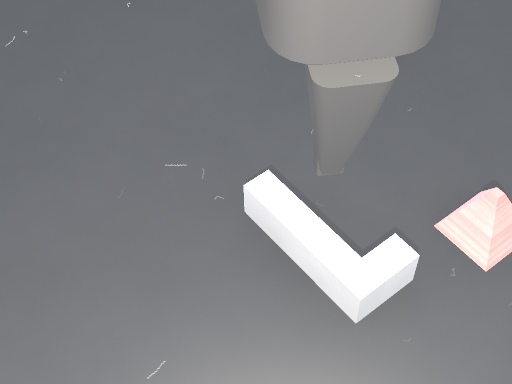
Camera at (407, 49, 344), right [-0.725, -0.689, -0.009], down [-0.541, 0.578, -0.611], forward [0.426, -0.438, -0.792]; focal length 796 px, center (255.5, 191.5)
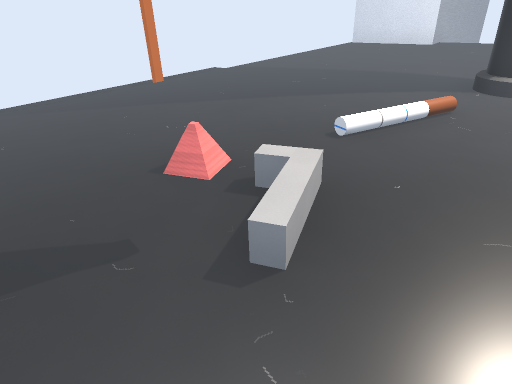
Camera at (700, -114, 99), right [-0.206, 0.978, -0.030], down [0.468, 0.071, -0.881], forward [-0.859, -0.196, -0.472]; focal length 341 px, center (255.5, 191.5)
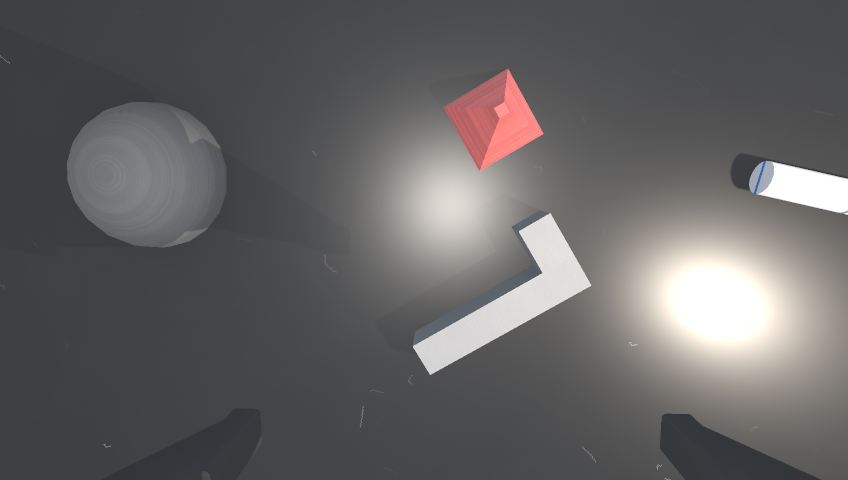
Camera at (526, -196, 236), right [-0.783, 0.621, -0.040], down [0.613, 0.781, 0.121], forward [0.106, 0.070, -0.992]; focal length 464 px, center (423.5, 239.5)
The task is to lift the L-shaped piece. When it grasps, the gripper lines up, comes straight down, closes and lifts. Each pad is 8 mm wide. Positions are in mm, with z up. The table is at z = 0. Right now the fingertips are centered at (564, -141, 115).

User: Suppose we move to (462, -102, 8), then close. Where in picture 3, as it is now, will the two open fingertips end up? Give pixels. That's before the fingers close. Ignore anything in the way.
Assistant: (552, 254) and (780, 253)

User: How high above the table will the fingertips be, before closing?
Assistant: 8 mm

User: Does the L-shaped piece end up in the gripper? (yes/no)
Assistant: no
